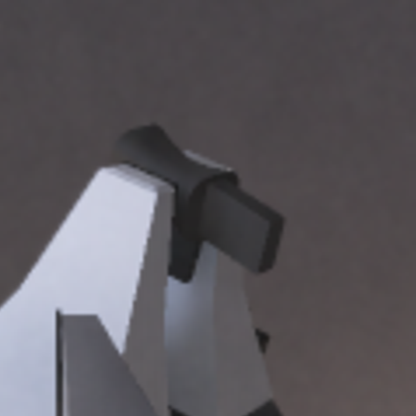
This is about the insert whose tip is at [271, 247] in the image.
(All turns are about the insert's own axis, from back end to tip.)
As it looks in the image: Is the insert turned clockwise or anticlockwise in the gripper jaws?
anticlockwise

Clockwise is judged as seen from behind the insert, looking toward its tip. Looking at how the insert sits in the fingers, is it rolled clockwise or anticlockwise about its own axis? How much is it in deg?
11° clockwise

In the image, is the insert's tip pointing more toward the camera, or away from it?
toward

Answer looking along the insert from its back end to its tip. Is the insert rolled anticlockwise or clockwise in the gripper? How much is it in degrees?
11° clockwise
